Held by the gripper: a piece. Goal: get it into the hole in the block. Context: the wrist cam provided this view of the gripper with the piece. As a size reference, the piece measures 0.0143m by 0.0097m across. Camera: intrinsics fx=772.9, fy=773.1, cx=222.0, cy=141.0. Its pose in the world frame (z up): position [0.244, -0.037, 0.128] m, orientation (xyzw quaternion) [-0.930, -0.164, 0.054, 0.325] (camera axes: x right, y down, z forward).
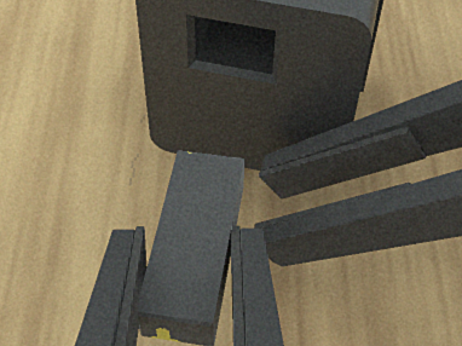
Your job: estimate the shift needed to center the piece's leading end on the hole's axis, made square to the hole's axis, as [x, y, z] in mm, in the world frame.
[-1.5, -0.1, 11.2]
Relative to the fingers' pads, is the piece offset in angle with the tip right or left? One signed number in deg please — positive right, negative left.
10
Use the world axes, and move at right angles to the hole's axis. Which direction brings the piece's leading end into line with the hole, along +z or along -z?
+z
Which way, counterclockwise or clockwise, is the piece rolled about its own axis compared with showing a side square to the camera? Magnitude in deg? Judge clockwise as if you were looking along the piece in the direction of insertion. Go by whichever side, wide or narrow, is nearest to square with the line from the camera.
counterclockwise, 9°
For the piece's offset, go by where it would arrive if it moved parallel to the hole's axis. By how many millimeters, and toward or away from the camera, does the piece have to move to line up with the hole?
10.6 mm toward the camera.
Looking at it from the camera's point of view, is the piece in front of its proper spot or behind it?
behind
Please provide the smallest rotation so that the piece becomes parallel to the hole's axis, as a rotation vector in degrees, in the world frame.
[0, 0, -5]
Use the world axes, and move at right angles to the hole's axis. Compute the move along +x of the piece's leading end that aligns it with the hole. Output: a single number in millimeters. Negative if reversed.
-1.5
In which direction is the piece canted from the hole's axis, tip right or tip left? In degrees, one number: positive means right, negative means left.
-4
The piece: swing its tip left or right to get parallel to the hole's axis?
right
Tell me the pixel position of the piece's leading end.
(211, 166)
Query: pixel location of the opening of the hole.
(232, 50)
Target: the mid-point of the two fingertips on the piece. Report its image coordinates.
(188, 247)
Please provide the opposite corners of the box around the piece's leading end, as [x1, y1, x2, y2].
[180, 150, 242, 182]
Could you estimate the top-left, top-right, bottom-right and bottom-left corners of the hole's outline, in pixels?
(192, 20), (274, 35), (270, 78), (194, 64)
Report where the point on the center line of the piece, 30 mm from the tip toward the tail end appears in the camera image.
(184, 290)
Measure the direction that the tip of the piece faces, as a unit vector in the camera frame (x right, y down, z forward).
[0.17, -0.77, 0.62]
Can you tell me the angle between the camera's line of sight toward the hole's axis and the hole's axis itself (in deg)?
46°
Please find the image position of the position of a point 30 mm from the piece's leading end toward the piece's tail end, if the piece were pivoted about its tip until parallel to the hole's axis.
(172, 287)
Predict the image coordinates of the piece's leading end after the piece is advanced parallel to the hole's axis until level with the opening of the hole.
(238, 85)
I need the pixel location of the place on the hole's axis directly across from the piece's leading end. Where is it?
(204, 132)
